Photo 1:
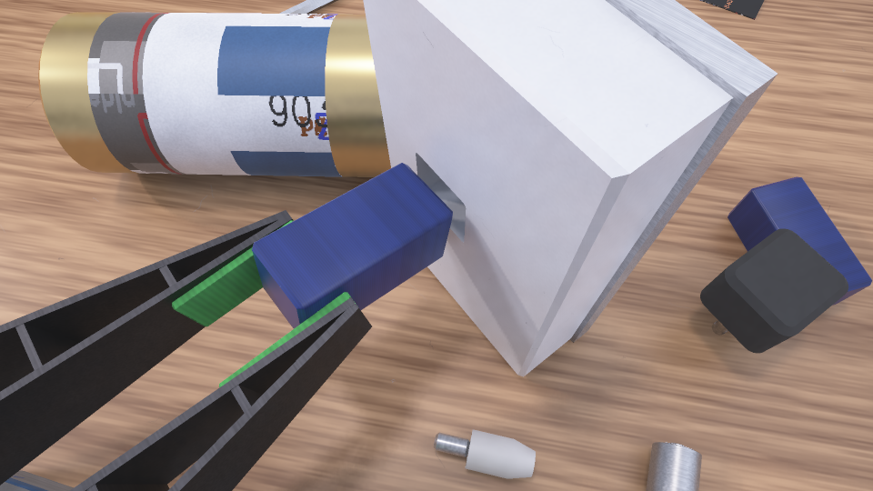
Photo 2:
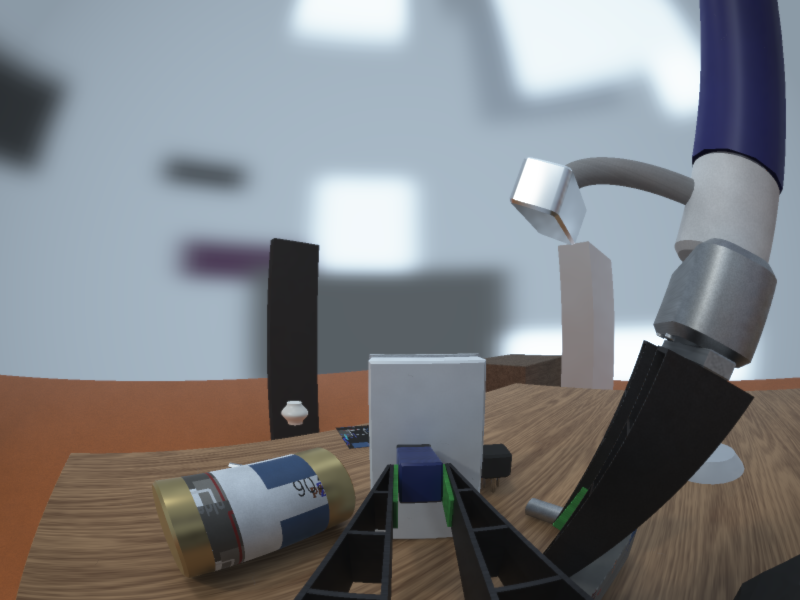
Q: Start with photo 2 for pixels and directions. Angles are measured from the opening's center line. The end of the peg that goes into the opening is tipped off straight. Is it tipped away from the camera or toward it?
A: away
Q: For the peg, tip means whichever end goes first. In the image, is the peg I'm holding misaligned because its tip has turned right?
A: No
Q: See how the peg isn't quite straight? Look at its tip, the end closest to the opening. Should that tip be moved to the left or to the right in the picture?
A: Right
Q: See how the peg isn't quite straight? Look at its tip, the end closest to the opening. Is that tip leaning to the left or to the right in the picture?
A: Left
